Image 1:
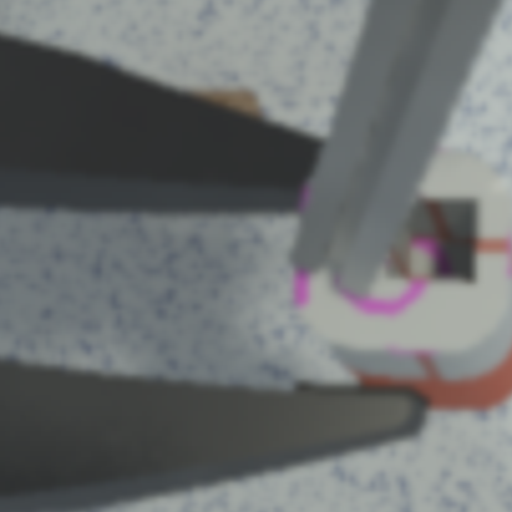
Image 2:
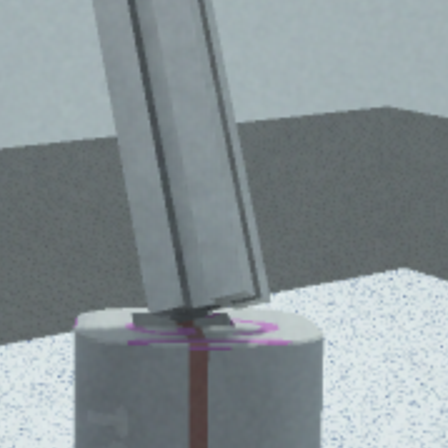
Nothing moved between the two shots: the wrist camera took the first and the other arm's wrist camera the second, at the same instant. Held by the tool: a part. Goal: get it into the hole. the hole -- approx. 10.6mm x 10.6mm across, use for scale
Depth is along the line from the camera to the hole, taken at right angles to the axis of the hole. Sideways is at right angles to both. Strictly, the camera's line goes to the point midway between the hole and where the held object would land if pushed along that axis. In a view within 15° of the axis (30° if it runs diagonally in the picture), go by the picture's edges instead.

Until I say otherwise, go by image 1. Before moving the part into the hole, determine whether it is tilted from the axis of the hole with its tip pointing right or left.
Left

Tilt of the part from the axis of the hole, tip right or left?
Left

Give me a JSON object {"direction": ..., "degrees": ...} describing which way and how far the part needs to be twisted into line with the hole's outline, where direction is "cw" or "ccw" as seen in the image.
{"direction": "ccw", "degrees": 20}

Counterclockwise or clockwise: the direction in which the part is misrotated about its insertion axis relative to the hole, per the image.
clockwise

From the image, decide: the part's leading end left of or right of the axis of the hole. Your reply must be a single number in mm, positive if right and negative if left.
-9.7

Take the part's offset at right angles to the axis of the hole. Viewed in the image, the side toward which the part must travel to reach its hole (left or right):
Right
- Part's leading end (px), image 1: (344, 247)
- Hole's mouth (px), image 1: (432, 238)
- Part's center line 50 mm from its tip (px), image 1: (432, 22)
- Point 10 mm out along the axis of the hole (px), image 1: (422, 214)
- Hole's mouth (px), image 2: (181, 319)
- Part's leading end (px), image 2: (211, 307)
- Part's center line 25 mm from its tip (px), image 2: (167, 73)
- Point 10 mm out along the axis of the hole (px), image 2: (182, 226)
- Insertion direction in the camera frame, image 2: [0.00, 0.99, 0.14]
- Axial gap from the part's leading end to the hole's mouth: 2.6 mm
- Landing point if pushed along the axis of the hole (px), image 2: (211, 333)
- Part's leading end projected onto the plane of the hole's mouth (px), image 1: (348, 253)

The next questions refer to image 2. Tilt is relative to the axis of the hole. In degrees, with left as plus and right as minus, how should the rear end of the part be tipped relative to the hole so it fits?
-11°

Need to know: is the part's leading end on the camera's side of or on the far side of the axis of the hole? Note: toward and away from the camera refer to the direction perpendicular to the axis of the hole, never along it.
Camera's side

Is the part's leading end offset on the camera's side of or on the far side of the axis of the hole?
Camera's side
